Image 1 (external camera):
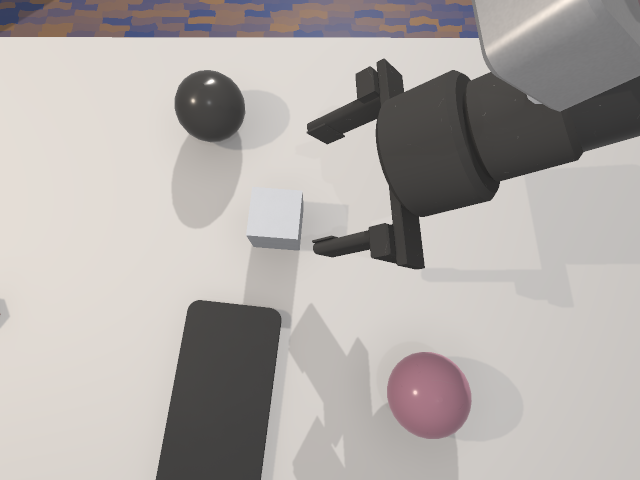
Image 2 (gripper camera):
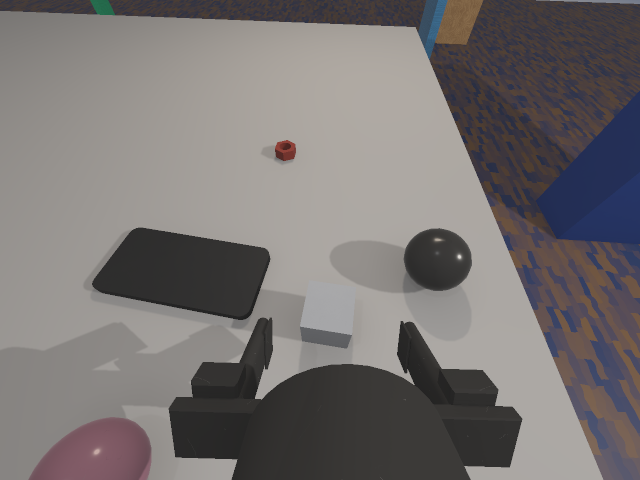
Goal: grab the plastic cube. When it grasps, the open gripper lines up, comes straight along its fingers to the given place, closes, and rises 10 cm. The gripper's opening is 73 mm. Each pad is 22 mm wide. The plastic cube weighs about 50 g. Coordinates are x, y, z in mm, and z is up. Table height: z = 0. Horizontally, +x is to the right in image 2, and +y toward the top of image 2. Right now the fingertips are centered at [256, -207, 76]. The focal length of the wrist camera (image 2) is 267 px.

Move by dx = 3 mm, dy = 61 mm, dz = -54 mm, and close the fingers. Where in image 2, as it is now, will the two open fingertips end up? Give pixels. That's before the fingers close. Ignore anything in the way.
[290, 281] and [374, 283]

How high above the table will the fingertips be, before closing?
22 mm

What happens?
It's held firmly, and lifts cleanly.
